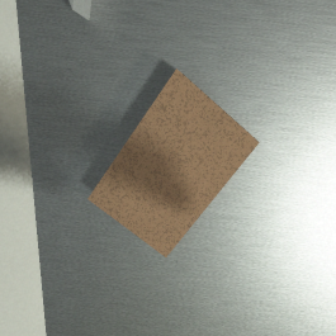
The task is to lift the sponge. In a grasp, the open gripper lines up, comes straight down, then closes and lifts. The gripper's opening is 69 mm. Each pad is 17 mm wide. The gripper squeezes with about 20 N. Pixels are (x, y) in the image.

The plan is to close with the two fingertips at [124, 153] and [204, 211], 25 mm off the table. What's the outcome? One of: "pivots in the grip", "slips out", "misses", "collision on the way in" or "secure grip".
collision on the way in
